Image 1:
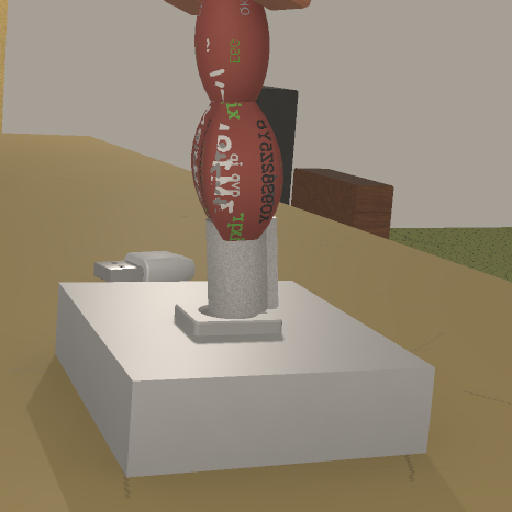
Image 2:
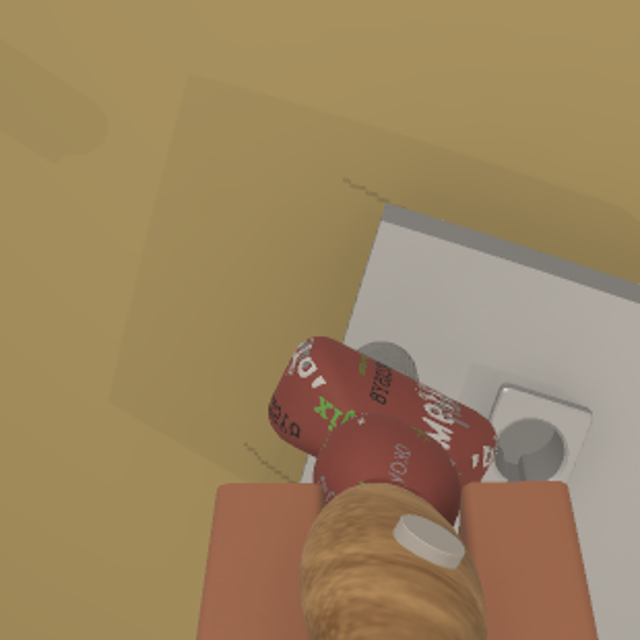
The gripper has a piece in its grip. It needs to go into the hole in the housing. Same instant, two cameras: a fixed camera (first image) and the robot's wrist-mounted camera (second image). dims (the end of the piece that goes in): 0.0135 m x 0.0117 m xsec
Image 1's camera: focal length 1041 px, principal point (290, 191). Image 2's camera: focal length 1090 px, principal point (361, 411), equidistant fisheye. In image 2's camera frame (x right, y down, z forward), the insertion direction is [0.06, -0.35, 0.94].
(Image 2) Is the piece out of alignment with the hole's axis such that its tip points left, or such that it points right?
Left
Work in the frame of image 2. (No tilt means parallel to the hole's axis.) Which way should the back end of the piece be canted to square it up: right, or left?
It should be canted left.
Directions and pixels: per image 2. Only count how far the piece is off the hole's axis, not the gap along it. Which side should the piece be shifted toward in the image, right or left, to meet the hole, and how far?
Right, 23.6 mm
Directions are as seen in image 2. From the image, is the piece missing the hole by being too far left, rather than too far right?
Yes
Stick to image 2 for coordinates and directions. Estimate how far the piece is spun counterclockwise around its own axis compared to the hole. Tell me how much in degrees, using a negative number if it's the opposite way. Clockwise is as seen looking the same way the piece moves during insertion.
-10.5
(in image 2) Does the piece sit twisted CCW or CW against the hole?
It sits twisted 10.5° CW.
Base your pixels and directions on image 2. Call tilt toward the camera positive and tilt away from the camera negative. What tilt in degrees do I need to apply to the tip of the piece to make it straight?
+4.2°
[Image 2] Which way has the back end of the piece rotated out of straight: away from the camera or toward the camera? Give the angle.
Toward the camera, 4.2°
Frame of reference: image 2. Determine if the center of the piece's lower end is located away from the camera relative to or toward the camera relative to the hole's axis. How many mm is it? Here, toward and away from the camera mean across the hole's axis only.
18.5 mm toward
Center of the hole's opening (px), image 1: (228, 311)
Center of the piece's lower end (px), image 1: (238, 309)
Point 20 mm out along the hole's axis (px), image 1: (234, 223)
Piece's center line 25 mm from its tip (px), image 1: (235, 182)
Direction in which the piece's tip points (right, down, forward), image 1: [0.02, 0.99, 0.13]
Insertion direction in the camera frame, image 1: [-0.08, 0.99, 0.13]
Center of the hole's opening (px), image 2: (529, 454)
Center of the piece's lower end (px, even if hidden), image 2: (380, 376)
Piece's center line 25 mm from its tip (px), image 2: (383, 420)
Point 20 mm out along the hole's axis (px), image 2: (539, 504)
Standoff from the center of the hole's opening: 8.1 mm
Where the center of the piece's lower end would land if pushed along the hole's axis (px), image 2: (382, 360)
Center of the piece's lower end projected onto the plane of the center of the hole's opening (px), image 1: (235, 349)
